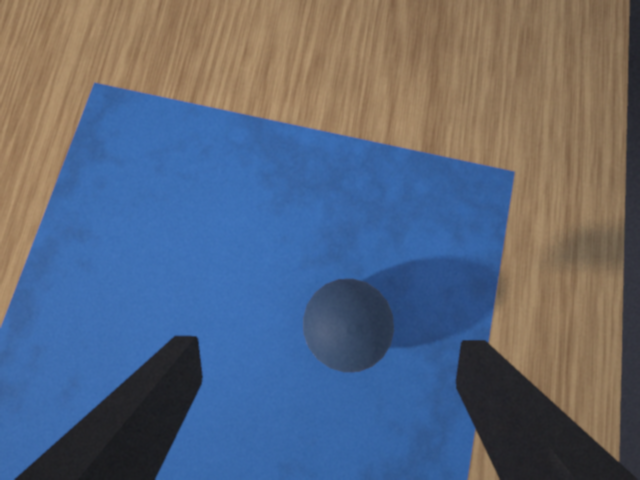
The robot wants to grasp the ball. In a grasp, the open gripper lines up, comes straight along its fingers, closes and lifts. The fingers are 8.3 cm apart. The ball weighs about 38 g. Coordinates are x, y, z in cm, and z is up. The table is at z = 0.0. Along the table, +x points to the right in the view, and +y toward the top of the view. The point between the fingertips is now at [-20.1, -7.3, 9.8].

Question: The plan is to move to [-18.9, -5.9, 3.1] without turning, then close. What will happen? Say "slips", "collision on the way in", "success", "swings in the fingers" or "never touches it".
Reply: success
